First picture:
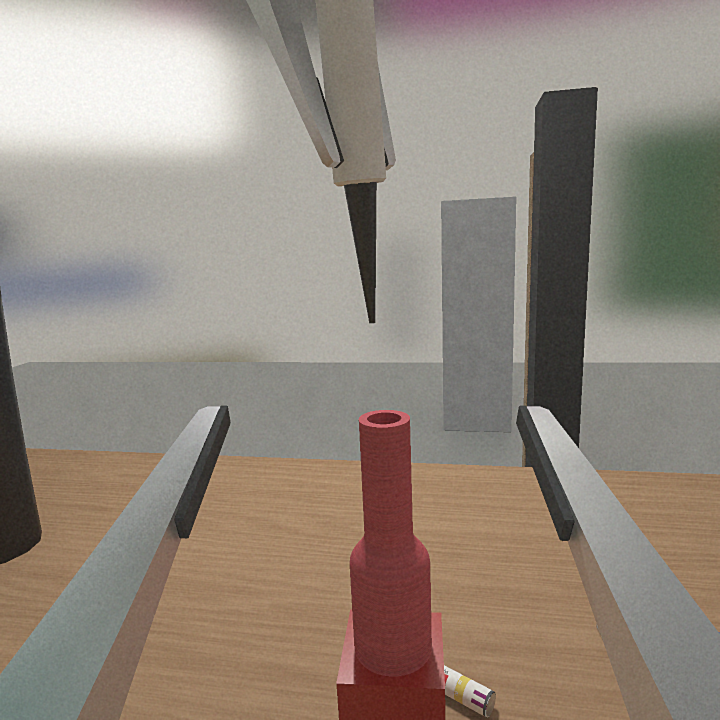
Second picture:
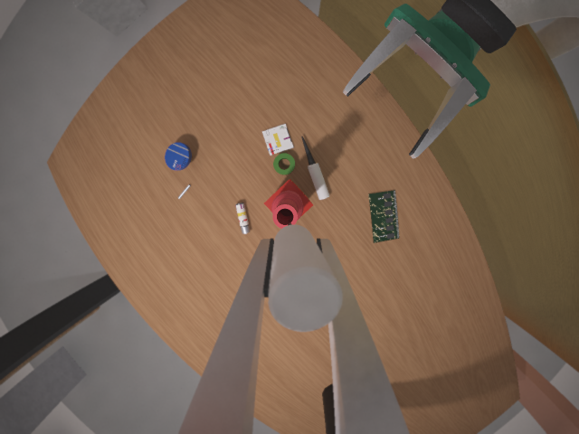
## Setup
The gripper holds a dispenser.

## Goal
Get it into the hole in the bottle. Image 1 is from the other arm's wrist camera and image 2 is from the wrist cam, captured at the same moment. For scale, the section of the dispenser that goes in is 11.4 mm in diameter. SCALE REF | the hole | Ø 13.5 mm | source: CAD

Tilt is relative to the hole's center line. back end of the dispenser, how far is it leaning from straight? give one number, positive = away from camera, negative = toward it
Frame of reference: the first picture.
-2.3°

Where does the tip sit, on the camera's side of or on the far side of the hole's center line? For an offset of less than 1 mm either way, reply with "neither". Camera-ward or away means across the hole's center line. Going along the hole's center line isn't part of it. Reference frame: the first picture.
Camera's side

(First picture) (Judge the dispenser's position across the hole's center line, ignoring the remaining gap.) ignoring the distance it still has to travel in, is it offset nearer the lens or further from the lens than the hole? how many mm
nearer the lens, 3.5 mm

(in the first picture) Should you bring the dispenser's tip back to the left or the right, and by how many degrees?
The left, 2.5°

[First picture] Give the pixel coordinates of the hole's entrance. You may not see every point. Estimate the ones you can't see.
[384, 418]

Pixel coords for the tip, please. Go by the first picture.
[372, 323]

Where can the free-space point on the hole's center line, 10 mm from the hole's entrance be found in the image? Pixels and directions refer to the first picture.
[383, 393]

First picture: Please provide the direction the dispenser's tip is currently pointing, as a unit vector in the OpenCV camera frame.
[0.09, 0.96, 0.27]

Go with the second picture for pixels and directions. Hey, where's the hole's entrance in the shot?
[285, 216]

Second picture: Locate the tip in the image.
[289, 224]

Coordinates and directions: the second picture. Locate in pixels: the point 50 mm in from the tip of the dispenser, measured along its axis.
[293, 244]

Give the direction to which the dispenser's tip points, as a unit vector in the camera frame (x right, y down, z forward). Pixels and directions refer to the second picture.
[-0.04, -0.15, 0.99]

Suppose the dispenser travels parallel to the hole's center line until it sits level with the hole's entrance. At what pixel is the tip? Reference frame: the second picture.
[290, 216]

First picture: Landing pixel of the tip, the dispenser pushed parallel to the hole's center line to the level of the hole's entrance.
[376, 421]

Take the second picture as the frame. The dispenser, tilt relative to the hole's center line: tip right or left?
Left
